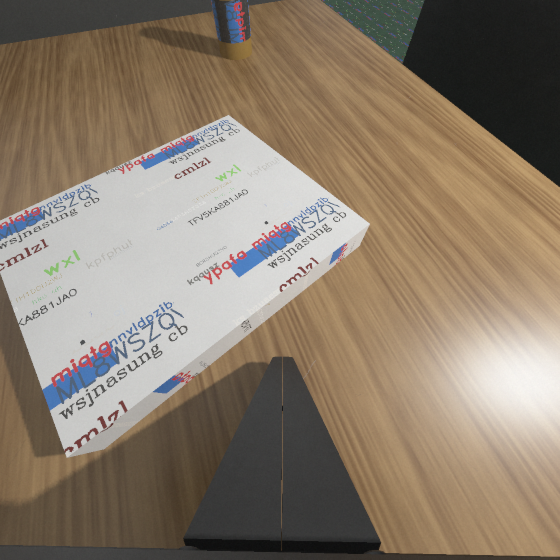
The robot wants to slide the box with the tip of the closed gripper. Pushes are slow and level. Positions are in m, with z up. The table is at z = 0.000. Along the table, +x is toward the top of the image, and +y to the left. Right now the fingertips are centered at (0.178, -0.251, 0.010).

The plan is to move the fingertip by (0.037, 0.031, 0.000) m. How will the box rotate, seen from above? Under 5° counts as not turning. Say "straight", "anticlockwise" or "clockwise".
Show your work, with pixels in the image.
The push goes from (282, 360) to (228, 292).
In the image, it goes mostly up.
The center of mass is at (182, 237).
The push's line passes through the center of mass.
Pushing up, through the center of mass, slides it with almost no turn.
Answer: straight
